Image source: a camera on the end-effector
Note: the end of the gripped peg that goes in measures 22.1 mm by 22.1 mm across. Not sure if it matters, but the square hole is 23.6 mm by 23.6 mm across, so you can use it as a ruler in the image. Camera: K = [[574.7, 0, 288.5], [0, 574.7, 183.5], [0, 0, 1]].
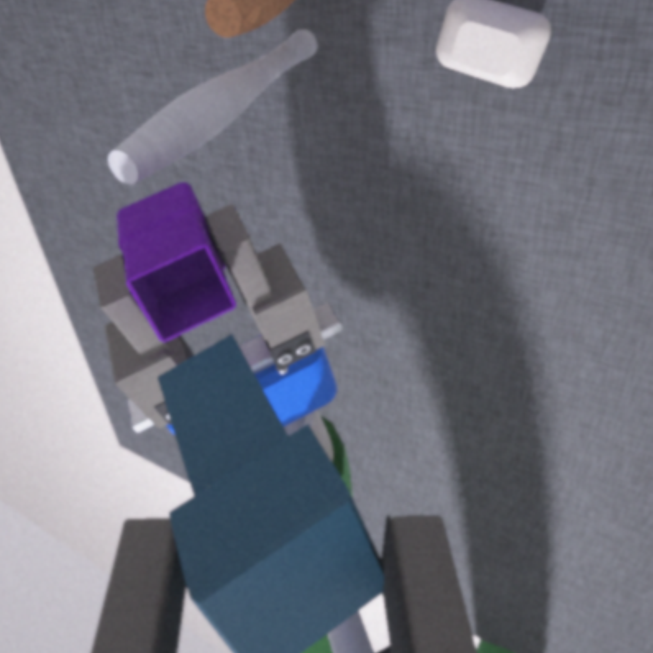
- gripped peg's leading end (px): (211, 383)
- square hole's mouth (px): (183, 294)
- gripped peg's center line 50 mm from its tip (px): (278, 538)
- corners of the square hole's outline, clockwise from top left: (129, 281), (204, 247), (233, 306), (163, 340)
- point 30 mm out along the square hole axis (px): (198, 357)
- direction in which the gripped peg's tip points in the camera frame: [-0.38, -0.31, 0.87]
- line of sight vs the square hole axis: 33°
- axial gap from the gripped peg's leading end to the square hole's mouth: 25.3 mm
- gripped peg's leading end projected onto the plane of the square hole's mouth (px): (197, 328)
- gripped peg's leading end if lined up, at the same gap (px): (196, 345)

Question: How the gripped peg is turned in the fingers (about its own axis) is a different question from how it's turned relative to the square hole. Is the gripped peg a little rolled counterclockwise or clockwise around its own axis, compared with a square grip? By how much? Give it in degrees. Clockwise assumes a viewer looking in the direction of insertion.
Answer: counterclockwise, 21°

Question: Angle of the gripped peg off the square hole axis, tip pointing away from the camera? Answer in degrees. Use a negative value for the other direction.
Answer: 1

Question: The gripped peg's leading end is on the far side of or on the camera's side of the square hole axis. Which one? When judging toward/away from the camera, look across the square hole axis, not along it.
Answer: far side

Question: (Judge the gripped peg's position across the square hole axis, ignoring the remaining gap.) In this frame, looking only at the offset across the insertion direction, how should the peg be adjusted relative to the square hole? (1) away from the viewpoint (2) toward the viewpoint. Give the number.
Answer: 2

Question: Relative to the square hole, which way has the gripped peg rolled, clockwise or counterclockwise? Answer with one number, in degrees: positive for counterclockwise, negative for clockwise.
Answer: 0

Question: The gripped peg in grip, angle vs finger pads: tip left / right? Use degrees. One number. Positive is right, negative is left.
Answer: -22

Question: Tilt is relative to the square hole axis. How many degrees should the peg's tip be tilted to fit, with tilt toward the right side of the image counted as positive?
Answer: 6°

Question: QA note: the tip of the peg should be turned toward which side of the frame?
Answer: Right
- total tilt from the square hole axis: 6°
